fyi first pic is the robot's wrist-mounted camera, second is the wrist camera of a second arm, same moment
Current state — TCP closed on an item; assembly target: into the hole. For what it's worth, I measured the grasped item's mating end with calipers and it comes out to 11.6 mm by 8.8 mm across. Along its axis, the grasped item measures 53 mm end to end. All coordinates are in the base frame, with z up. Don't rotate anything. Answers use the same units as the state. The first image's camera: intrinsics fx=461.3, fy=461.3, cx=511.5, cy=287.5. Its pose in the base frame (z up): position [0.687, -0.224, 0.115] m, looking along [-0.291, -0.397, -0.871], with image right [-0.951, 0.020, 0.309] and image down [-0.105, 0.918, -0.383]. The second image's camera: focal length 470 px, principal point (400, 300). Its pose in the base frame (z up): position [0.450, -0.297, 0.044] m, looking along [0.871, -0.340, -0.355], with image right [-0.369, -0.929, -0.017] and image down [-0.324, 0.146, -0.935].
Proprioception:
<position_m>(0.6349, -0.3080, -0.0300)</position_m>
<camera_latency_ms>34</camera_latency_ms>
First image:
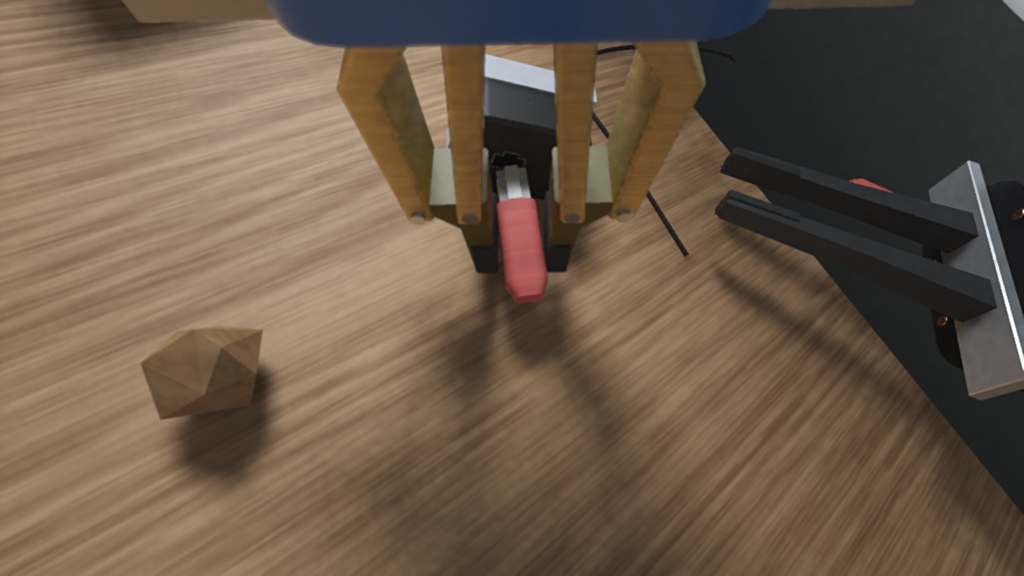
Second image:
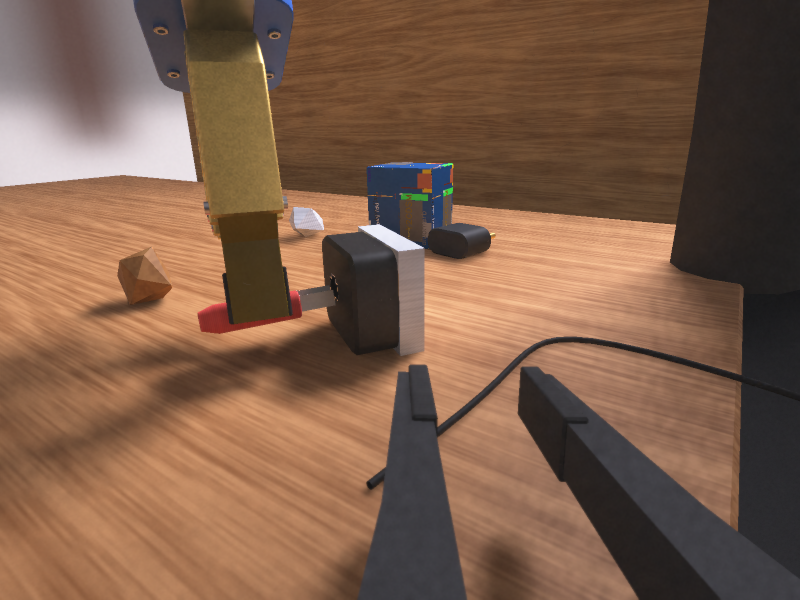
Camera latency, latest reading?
34 ms
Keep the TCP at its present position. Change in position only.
(0.0000, 0.0000, 0.0000)
